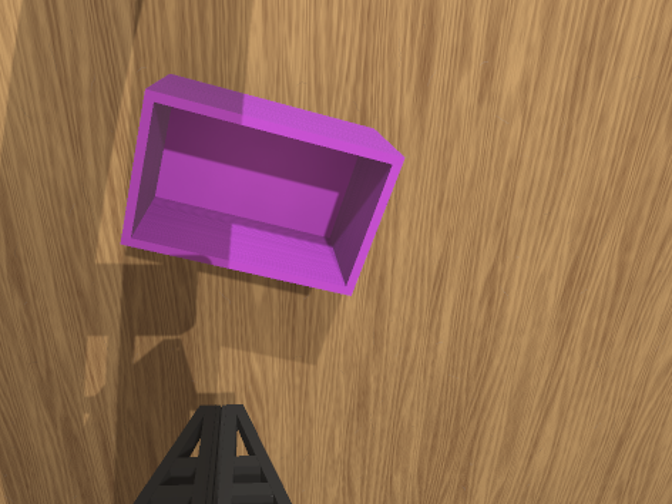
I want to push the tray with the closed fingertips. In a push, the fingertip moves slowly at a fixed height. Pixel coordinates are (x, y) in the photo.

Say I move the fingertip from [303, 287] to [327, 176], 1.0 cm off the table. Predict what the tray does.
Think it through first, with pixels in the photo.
In the photo, it goes mostly up.
The center of mass is at [257, 178]. Projected to the push's height, it's at [257, 170].
The push's line passes right of the center of mass.
Pushing up, right of the center of mass, turns it counterclockwise.
Answer: It slides, and turns counterclockwise by about 30° (seen from above).
